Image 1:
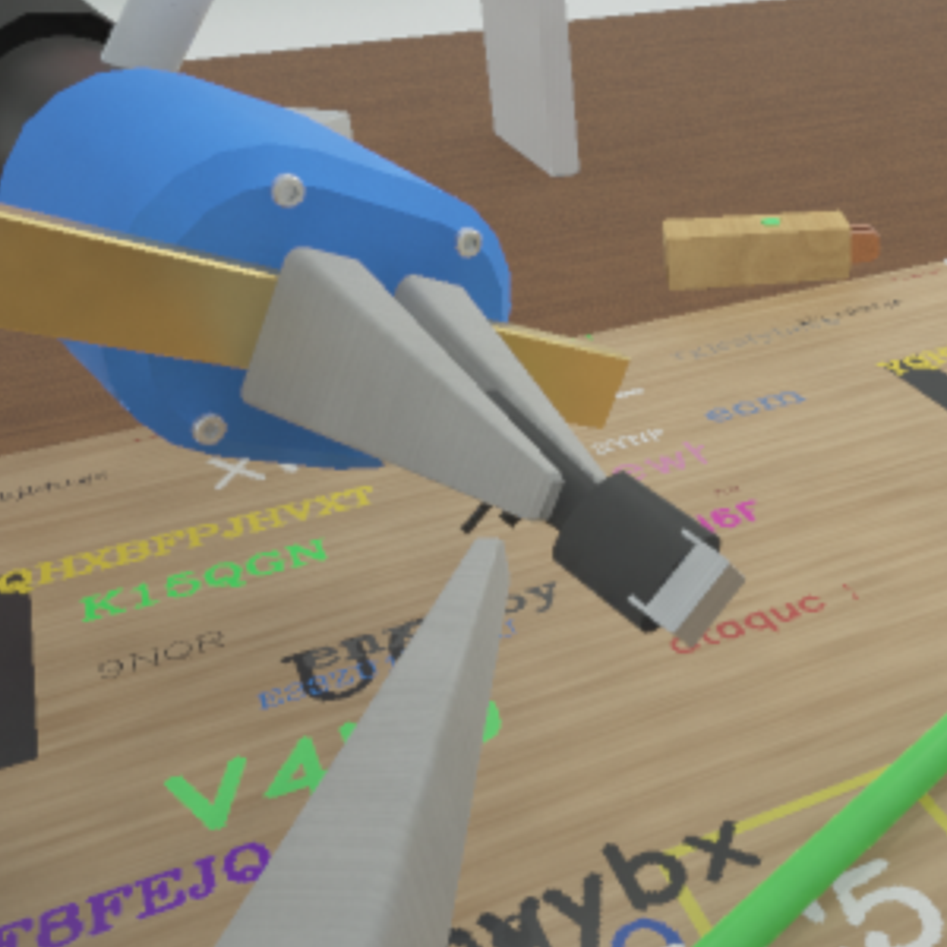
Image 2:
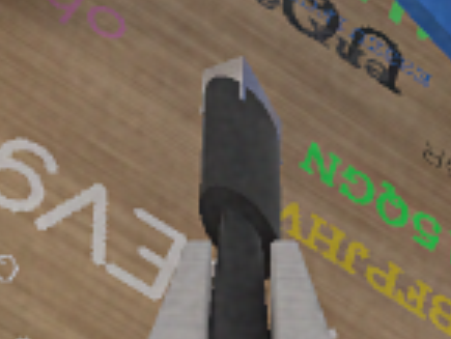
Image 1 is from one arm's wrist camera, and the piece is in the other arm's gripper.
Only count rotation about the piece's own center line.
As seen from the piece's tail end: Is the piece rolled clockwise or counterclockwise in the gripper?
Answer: Counterclockwise

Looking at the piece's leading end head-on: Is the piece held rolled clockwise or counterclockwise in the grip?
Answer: Clockwise

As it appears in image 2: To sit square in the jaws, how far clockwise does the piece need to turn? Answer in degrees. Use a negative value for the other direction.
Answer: 25
